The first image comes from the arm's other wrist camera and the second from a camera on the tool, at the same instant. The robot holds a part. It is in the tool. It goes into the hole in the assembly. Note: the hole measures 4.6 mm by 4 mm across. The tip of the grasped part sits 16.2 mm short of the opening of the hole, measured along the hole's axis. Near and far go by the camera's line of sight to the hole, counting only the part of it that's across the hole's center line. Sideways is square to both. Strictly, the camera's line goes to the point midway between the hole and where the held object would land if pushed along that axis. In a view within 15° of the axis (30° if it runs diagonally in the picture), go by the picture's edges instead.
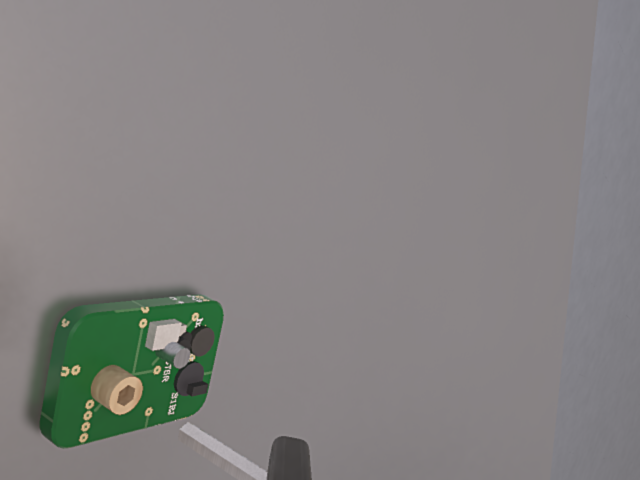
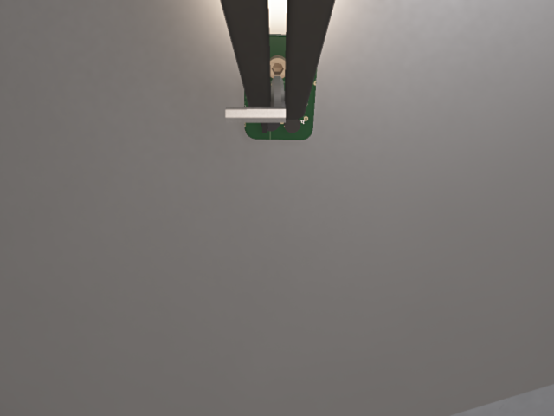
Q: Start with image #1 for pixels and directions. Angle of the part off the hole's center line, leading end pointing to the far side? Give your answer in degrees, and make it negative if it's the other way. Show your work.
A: If it were straight, the part would be seen about 52° from end-on
It's seen about 52° from end-on
Its back end leans 52 - 52 = 0°
Answer: 0
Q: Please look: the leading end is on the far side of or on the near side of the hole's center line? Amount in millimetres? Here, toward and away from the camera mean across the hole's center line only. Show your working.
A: Leading end at (185, 431), hole at (126, 395)
Gap along the axis ≈ 16.2 mm
Pushed straight in, it lands at (129, 395)
Its miss has a component of 2.5 px to the far side
Scale that way ≈ 3.49 px/mm
Offset = 2.5 / 3.49 = 0.7 mm
Answer: Far side, 0.7 mm
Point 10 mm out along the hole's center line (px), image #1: (159, 417)
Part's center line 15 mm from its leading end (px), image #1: (243, 469)
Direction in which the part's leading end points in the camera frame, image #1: [-0.76, -0.29, 0.58]
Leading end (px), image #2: (277, 81)
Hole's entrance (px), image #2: (277, 68)
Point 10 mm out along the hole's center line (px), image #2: (277, 74)
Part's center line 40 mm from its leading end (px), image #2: (277, 116)
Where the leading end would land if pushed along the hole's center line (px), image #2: (277, 71)
